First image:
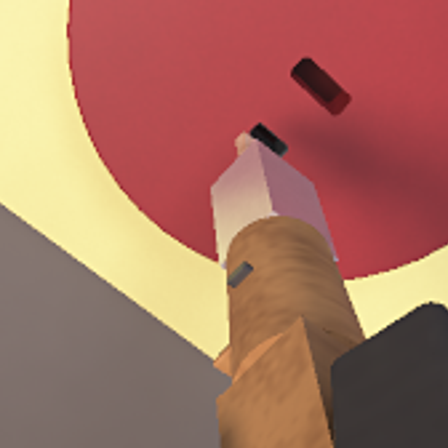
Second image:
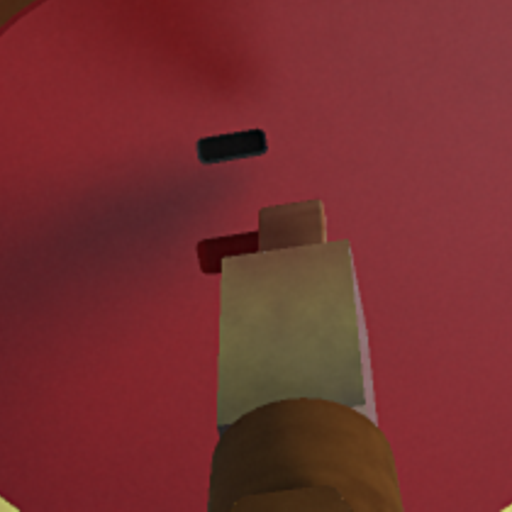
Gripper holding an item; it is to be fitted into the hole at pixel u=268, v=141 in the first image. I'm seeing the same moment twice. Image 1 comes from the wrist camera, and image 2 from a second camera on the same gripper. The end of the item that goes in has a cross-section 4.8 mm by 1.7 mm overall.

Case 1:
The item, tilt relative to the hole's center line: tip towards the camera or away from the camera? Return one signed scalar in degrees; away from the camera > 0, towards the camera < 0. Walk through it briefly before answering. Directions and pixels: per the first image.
Tip at [253, 147]
50 mm back along its center line: [311, 406]
If it were straight, that would be at [299, 356]
The difference has a component of 53.3 px away from the camera
At about 11.18 px/mm, that's 53.3 / 11.18 = 4.8 mm
Its rear end leans asin(4.8 / 50) = 6° that way, so its tip points towards the camera
Answer: -6

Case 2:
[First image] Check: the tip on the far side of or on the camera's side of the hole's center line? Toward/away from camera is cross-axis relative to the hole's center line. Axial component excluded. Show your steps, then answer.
The first image: tip at [253, 147], hole at [268, 141]
The second image: tip at [291, 212], hole at [231, 146]
Let g be the gap along the axis, d the offset away from the first image's camera, and s the offset to the right in the first image
s ≈ -2.0 mm
In the first image it looks 0.2 mm out along the axis: 0.32 g + 0.95 d + 0.02 s = 0.2
In the second image it looks 5.4 mm out along the axis: 0.53 g - 0.45 d + 0.72 s = 5.4
Solving: g = 10.2 mm, d = -3.2 mm
Answer: Camera's side

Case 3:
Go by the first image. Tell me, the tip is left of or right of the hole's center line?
Left
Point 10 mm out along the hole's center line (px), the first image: [275, 166]
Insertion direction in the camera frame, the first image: [-0.15, -0.40, 0.90]
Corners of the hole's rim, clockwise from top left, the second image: [197, 141], [261, 130], [265, 152], [201, 163]
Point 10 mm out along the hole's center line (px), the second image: [241, 217]
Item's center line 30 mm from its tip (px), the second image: [303, 492]
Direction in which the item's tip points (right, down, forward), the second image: [0.04, -0.37, 0.93]
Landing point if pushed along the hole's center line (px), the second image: [277, 139]
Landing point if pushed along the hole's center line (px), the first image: [248, 122]
